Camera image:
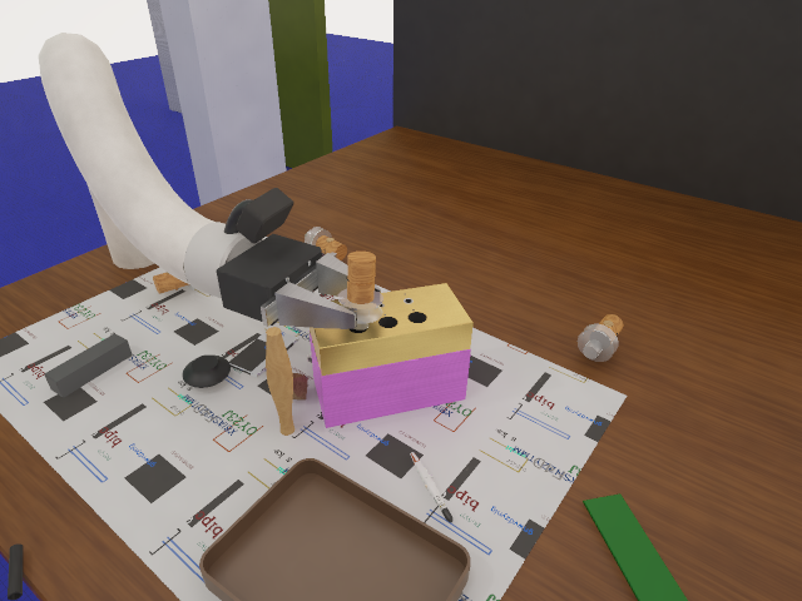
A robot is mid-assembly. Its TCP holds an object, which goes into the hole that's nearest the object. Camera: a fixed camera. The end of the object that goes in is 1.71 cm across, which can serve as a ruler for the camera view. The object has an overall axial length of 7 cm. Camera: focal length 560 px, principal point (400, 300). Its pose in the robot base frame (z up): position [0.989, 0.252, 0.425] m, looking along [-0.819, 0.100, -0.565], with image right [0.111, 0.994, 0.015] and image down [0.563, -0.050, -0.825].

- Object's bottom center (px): (359, 325)
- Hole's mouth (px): (358, 327)
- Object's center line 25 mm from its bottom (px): (360, 301)
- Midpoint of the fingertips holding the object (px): (368, 308)
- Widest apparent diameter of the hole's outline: 20 px
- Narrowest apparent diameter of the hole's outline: 12 px
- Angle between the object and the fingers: 90 degrees
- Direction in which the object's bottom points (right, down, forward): [-0.06, 0.87, 0.48]
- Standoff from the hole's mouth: 2.1 mm
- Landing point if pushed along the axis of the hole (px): (359, 327)
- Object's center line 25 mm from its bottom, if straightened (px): (358, 303)
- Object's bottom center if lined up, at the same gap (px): (358, 325)

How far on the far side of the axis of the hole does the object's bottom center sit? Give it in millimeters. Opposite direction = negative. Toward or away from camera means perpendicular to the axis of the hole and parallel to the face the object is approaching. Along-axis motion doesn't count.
-0.2

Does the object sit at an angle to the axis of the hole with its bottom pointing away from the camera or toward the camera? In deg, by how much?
5 degrees toward

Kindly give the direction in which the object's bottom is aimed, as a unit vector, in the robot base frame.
[0.09, -0.06, -0.99]

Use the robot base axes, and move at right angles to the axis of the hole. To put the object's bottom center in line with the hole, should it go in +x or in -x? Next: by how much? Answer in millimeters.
0.3 mm -x

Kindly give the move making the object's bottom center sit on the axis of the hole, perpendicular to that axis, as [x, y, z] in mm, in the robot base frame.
[-0.3, -1.3, 0.0]

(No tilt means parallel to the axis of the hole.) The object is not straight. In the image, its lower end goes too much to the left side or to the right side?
left
